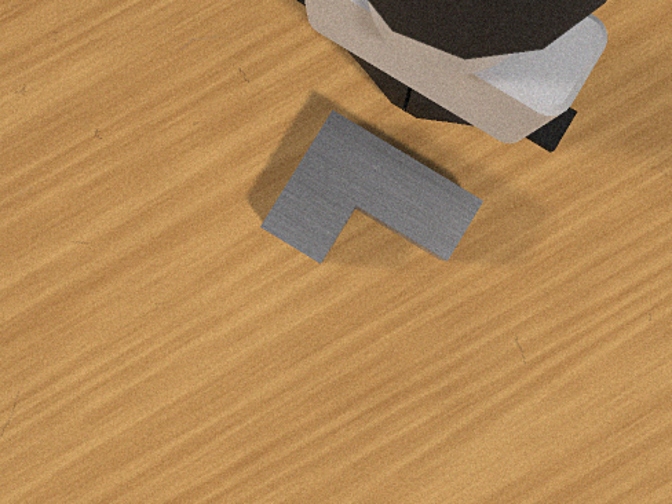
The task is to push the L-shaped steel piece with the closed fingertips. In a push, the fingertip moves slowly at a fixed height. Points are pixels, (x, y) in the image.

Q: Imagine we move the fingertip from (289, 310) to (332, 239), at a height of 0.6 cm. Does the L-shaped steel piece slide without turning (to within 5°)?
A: Yes
